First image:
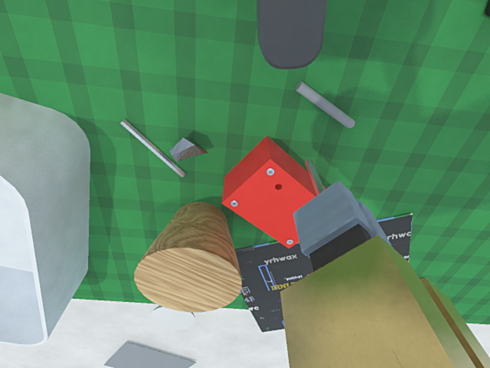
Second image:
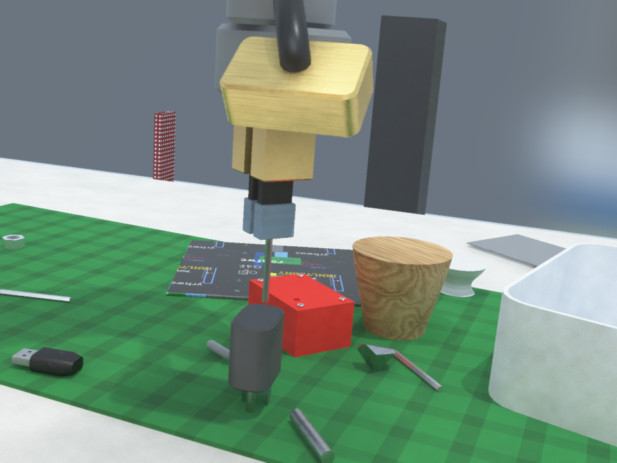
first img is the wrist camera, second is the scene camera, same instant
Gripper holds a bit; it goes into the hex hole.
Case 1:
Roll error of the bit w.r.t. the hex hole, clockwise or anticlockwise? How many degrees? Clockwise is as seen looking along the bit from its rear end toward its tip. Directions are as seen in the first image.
Hard to tell from this view: probably between 8.0° clockwise and 33.0° anticlockwise. A closer look or another angle would help.
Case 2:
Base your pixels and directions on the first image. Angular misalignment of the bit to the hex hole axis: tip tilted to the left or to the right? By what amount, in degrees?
0.0°
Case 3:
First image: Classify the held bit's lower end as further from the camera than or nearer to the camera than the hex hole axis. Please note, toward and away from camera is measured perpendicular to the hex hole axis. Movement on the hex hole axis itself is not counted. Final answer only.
nearer
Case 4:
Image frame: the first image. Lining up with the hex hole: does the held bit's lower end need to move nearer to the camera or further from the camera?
further
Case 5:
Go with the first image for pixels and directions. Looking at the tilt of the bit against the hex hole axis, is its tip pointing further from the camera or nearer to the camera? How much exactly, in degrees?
0.0°
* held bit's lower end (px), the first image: (308, 161)
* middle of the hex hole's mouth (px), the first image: (278, 186)
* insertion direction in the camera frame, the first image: [0.00, -0.57, 0.82]
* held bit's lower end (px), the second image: (265, 301)
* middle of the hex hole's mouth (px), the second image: (296, 299)
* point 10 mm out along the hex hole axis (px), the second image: (297, 284)
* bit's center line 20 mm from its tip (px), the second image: (267, 270)
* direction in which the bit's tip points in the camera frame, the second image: [-0.07, 0.97, 0.25]
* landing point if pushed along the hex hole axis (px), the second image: (265, 305)
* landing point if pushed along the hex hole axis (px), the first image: (307, 159)
